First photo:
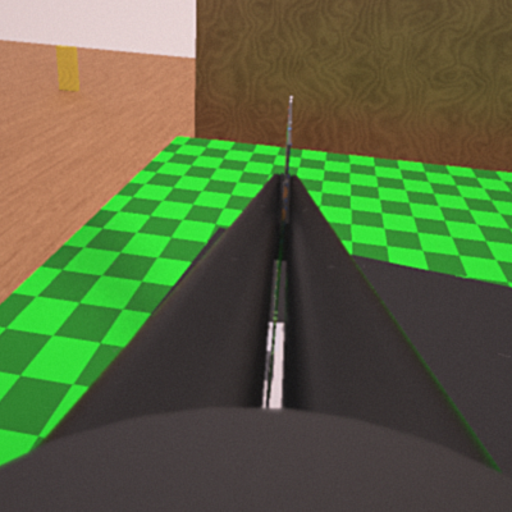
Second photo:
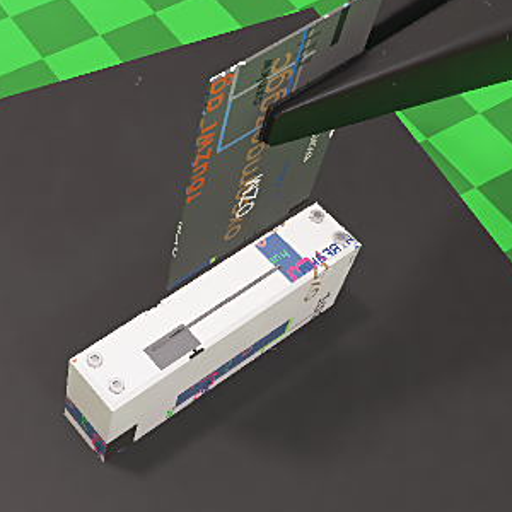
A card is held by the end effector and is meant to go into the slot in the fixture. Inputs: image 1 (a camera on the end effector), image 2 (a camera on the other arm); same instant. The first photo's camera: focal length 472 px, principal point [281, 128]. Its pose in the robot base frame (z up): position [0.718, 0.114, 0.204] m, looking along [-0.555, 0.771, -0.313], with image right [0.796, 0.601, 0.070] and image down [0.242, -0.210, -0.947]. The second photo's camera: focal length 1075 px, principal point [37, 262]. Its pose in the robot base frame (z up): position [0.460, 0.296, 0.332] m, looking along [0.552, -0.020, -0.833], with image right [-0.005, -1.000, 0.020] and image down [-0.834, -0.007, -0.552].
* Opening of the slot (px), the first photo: [267, 408]
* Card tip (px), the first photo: [272, 337]
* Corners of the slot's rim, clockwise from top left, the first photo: [268, 356], [272, 356], [265, 476], [261, 475]
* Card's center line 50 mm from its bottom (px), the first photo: [282, 217]
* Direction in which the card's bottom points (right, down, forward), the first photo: [-0.07, 0.95, 0.30]
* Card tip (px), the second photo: [238, 244]
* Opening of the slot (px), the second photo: [218, 306]
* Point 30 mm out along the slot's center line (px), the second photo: [234, 253]
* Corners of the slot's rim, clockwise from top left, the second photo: [152, 347], [277, 264], [281, 267], [155, 350]
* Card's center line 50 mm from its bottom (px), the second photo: [271, 133]
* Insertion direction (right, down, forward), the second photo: [-0.02, 0.55, 0.83]
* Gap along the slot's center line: 34.8 mm
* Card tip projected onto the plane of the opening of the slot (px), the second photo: [218, 306]
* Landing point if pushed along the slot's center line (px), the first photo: [267, 408]
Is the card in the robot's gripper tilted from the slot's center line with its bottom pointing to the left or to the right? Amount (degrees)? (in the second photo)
Right, 0.4 deg
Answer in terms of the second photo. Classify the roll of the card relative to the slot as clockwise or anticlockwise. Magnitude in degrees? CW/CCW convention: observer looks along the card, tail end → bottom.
Clockwise, 0.3 deg
